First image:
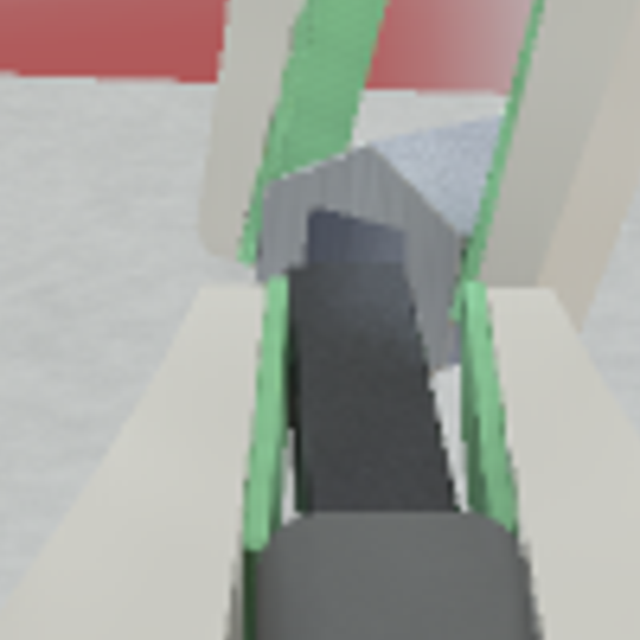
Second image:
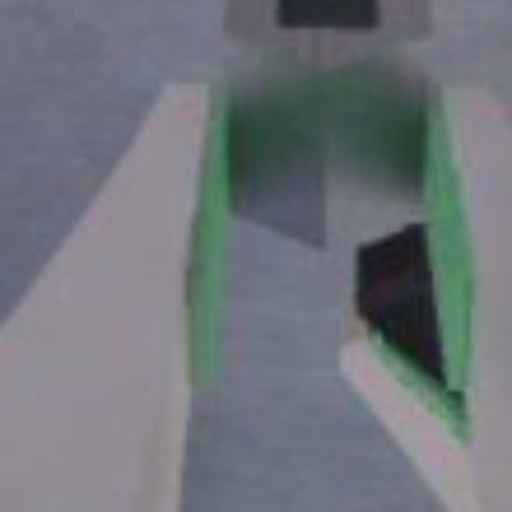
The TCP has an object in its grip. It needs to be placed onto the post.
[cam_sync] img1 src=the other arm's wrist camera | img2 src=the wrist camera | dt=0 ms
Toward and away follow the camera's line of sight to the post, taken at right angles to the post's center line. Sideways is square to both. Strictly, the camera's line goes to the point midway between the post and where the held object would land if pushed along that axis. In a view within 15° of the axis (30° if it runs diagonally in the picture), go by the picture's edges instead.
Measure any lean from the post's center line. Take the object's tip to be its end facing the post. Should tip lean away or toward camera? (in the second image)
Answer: toward

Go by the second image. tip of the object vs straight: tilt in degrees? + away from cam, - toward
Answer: +15°

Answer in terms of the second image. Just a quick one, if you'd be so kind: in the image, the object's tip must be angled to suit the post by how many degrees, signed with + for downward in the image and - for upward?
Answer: -35°

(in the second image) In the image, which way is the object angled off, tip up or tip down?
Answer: Tip down

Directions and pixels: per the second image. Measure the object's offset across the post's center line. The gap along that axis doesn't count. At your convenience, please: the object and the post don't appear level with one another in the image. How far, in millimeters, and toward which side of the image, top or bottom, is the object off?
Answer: Toward the top, 2 mm

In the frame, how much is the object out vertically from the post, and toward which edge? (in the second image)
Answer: 2 mm, toward the top edge

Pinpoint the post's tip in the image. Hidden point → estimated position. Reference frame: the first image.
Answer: (344, 311)

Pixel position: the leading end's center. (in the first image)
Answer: (352, 274)

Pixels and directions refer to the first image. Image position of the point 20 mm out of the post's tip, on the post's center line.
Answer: (331, 224)

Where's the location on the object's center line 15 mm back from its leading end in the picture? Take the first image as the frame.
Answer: (443, 249)

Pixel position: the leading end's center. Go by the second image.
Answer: (324, 179)

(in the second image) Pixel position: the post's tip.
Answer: (382, 259)

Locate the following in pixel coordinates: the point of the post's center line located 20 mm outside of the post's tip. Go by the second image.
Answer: (271, 160)

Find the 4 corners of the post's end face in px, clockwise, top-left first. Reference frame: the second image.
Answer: (353, 243), (411, 219), (413, 276), (352, 300)

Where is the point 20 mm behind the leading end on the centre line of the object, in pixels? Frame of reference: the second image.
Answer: (327, 25)

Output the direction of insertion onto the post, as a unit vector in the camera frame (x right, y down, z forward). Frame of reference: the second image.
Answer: [0.63, 0.58, 0.52]

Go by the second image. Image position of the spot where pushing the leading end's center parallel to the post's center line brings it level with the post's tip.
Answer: (392, 241)

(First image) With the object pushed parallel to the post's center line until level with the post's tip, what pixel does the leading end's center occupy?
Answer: (361, 333)
